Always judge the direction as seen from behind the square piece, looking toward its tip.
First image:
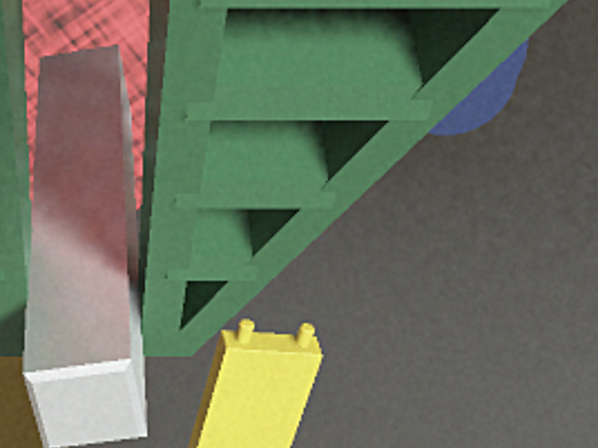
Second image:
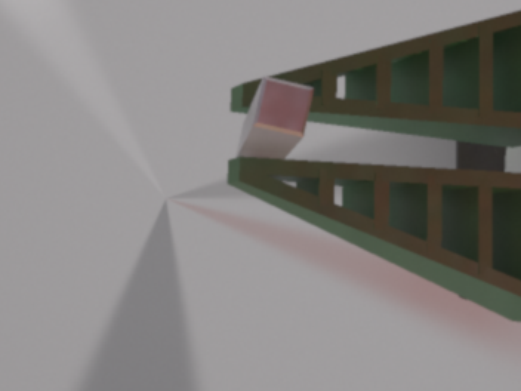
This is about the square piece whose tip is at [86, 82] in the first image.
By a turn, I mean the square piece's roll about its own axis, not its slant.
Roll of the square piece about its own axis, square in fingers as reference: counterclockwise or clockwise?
Counterclockwise

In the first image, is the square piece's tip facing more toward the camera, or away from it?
Away

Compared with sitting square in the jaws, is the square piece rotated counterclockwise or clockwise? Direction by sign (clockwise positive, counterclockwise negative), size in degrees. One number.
-10
